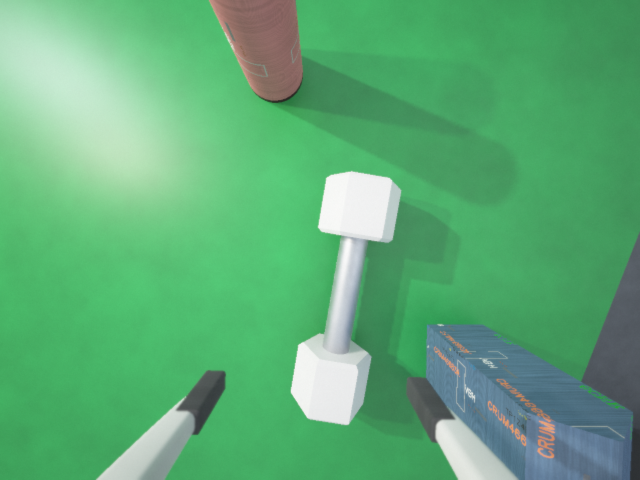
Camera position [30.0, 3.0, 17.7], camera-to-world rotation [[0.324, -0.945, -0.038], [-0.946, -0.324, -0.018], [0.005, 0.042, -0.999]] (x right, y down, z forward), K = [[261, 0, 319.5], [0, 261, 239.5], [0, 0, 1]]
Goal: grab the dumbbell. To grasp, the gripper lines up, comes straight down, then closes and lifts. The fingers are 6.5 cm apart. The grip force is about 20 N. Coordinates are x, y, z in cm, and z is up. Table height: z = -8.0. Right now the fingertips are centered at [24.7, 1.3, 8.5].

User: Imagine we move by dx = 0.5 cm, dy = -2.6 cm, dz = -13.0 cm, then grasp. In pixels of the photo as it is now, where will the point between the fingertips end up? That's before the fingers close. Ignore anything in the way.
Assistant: [348, 297]

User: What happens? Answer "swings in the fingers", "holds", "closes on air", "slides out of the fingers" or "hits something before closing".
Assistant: slides out of the fingers

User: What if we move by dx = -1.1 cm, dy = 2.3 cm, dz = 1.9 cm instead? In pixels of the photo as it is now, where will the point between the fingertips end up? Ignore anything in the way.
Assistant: [226, 432]

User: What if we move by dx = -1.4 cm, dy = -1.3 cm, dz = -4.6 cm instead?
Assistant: [331, 364]

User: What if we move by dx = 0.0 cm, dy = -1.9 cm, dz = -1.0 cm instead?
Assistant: [361, 382]
